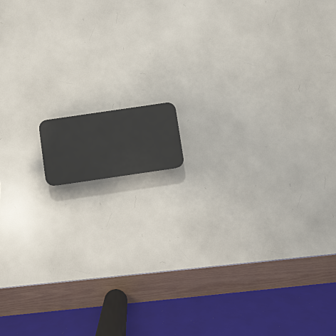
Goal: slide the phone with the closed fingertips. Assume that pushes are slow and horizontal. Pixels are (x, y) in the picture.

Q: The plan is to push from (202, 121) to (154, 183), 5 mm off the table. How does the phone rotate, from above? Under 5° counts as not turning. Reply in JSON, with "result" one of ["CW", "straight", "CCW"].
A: {"result": "CW"}
